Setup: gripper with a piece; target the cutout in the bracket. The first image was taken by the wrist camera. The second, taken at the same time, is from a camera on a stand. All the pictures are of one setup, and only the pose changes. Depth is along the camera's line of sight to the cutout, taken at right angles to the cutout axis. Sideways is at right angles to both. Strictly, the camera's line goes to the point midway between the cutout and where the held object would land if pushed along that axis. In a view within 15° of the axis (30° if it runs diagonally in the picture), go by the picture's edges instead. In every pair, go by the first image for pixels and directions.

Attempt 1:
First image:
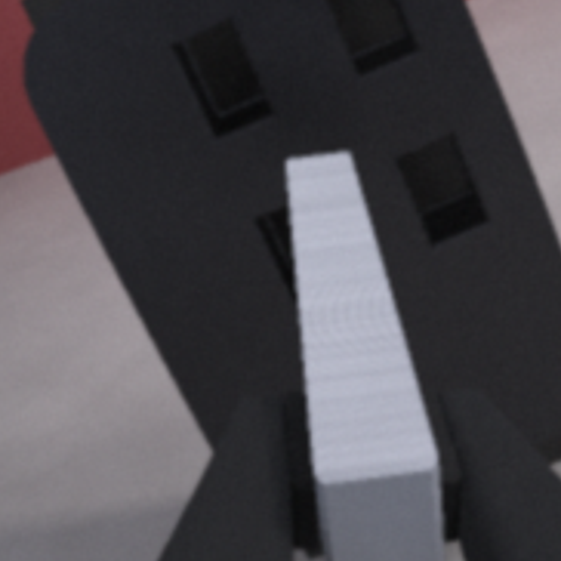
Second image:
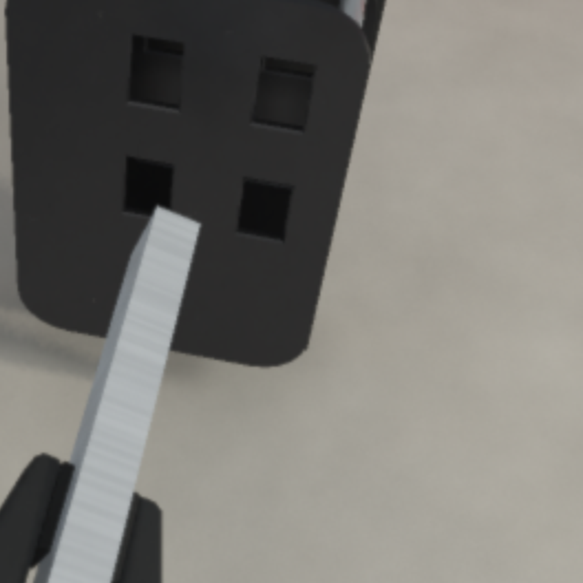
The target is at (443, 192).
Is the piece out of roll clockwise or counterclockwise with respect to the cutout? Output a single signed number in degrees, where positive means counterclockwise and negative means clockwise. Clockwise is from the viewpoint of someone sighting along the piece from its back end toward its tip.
-17
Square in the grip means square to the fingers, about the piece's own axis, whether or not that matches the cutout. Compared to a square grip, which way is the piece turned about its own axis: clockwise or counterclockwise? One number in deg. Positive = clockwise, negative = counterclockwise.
-6
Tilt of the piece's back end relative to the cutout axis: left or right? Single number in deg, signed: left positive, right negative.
0
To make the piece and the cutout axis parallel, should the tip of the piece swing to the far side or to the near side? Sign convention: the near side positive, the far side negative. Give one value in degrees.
0
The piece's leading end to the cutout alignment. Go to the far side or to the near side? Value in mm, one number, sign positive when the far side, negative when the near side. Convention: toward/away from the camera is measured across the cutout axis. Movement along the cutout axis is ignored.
+15
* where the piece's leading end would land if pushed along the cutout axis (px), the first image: (313, 152)

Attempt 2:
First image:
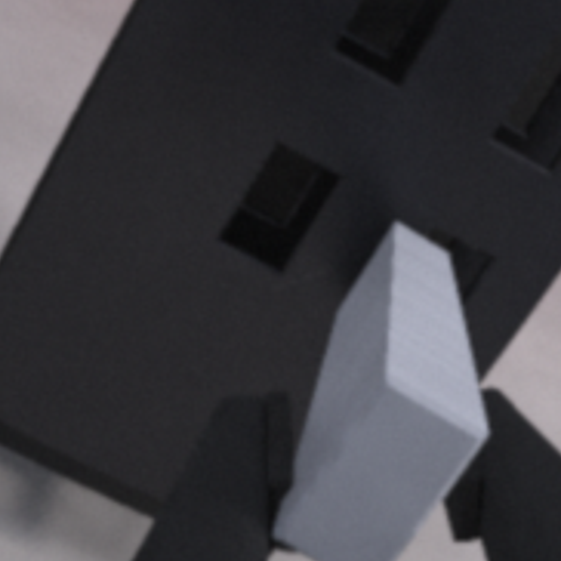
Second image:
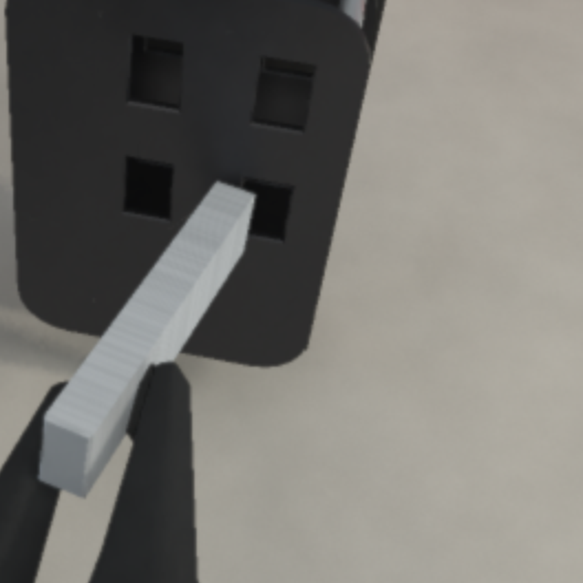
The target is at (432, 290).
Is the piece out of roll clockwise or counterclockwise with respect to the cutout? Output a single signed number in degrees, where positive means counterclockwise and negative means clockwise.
-1
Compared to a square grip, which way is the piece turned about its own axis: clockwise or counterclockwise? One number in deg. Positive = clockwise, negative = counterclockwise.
+33
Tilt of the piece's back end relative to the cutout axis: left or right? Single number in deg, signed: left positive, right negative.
+2
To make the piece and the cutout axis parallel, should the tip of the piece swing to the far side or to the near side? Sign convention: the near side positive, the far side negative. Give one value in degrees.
+16
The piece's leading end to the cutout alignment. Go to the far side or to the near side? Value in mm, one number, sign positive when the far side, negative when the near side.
+4
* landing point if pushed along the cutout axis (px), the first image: (391, 273)

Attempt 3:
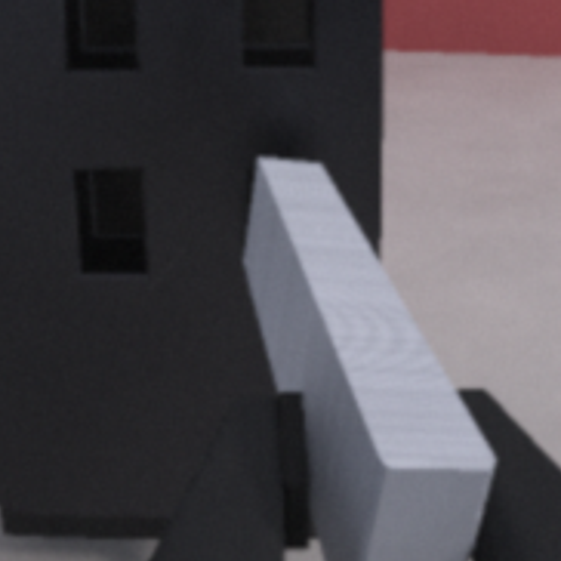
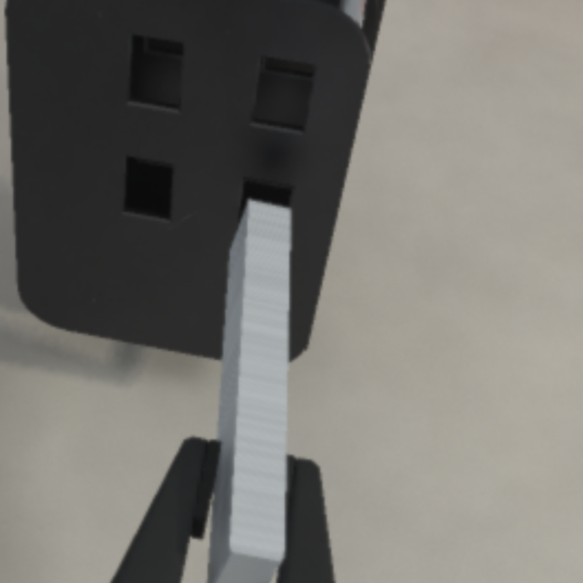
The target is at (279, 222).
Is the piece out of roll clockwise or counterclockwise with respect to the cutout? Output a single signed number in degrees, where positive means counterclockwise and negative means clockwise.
-9
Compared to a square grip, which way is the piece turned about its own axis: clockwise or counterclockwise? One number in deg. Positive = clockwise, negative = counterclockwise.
+9
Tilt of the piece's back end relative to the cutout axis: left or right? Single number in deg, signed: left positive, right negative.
-6
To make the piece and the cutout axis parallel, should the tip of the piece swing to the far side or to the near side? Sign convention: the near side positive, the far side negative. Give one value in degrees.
+1
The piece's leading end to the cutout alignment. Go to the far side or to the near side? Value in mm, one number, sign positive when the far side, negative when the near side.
+6
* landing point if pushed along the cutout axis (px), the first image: (279, 187)

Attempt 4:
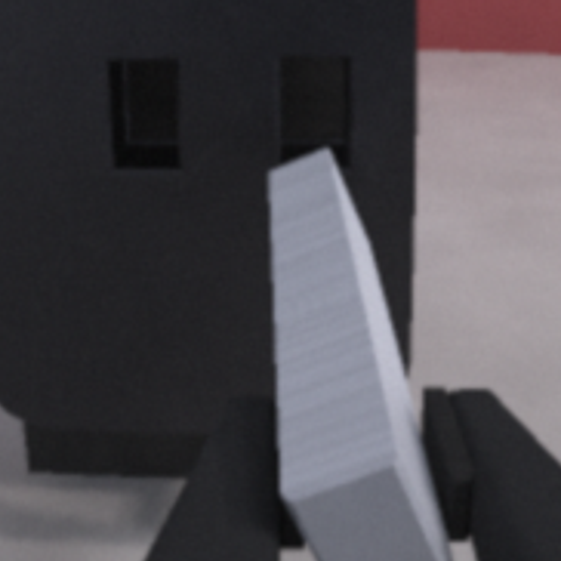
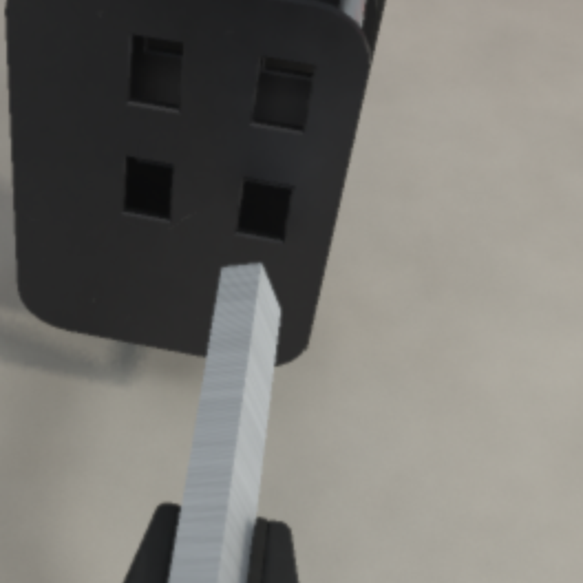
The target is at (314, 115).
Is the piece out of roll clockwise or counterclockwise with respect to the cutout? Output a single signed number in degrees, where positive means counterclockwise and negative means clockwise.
+22
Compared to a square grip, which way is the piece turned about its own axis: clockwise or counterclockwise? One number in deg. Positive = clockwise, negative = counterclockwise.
-22
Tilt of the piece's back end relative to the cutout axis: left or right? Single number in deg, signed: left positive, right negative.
-2
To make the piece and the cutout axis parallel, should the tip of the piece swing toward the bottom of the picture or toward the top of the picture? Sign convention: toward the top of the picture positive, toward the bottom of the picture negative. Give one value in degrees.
-1
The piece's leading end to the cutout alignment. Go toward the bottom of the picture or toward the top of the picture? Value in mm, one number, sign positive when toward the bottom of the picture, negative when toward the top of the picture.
-11
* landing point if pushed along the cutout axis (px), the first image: (317, 179)

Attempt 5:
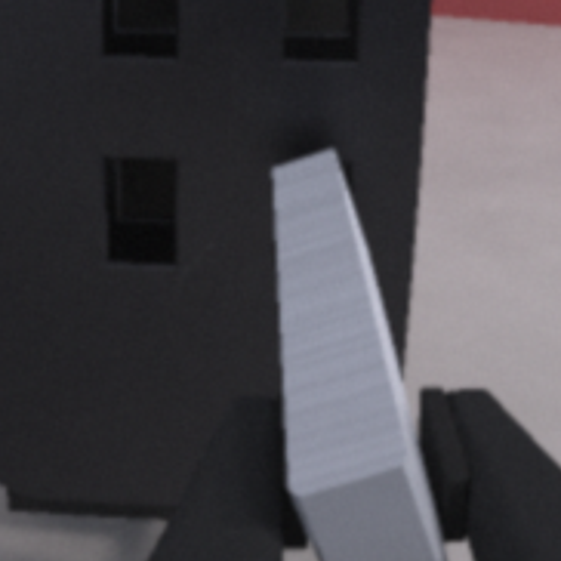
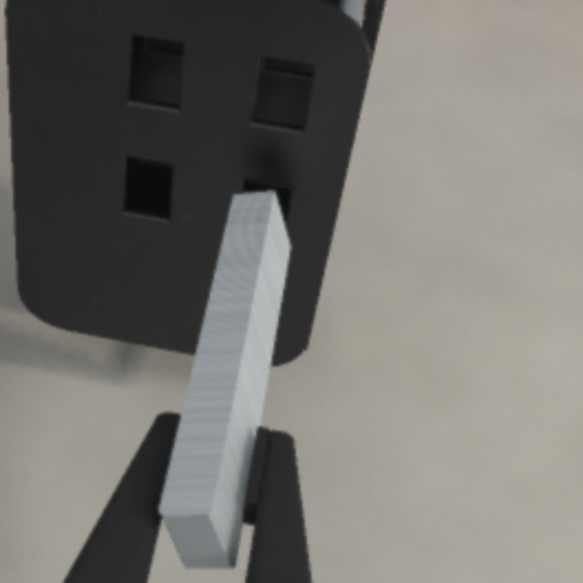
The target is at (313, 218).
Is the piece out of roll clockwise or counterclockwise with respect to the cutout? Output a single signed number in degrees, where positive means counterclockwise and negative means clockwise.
+20
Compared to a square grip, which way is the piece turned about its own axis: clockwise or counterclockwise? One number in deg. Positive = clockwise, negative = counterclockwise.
-18
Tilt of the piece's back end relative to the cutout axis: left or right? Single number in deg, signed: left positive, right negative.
0
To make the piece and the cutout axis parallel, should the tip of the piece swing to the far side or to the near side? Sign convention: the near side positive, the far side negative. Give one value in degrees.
+4
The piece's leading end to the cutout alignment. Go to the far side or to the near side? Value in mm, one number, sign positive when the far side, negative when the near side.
+5
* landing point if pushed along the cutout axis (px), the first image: (317, 187)
